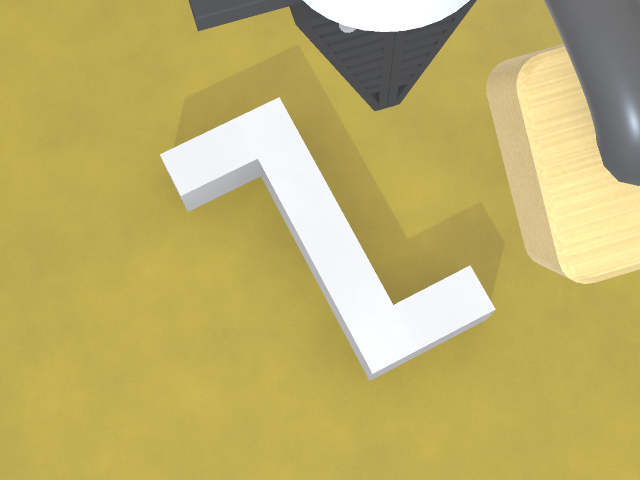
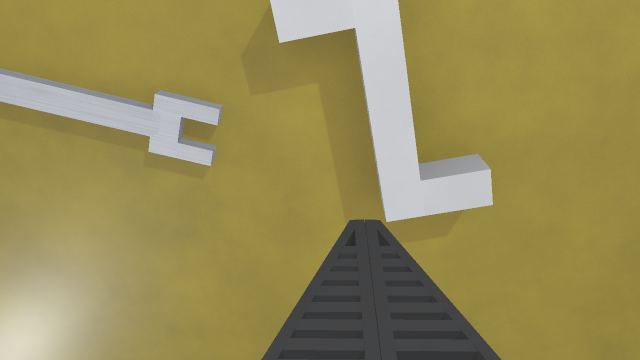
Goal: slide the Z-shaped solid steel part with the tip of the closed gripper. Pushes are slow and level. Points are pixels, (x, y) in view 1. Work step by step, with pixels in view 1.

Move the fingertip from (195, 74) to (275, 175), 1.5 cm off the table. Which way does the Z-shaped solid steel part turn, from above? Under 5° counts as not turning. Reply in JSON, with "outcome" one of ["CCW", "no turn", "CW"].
Center of mass: (324, 237)
The line of the push goes through the center of mass.
That leaves almost no lever to turn it.
Answer: {"outcome": "no turn"}
